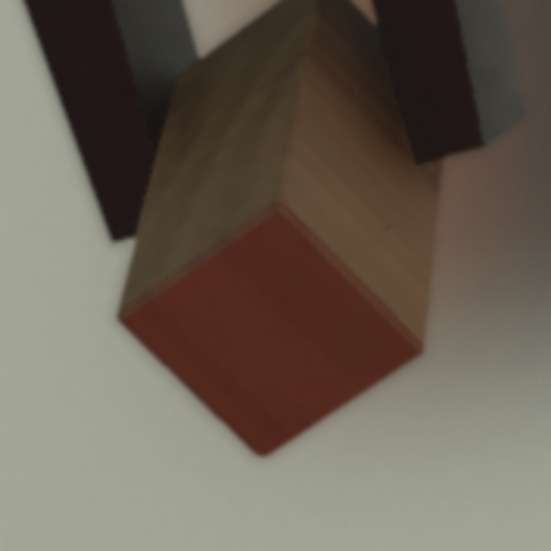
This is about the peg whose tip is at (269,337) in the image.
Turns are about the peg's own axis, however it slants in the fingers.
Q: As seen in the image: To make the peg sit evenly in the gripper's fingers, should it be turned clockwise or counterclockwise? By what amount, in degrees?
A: clockwise, 21°
